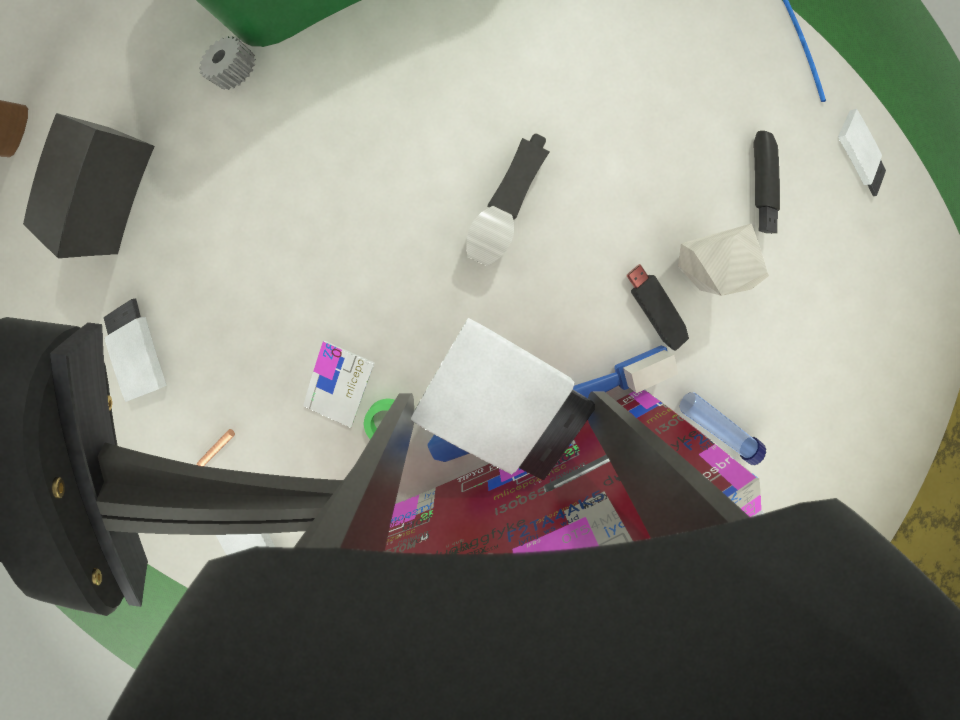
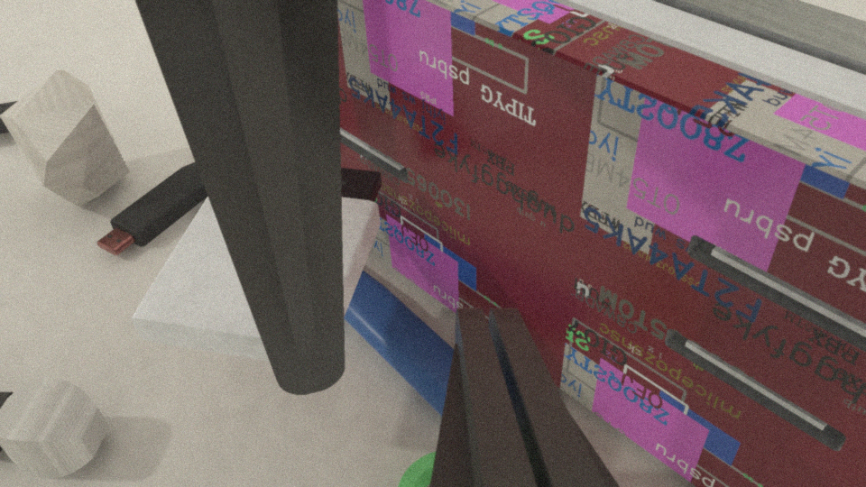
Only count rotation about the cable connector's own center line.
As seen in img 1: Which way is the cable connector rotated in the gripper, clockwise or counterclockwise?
clockwise
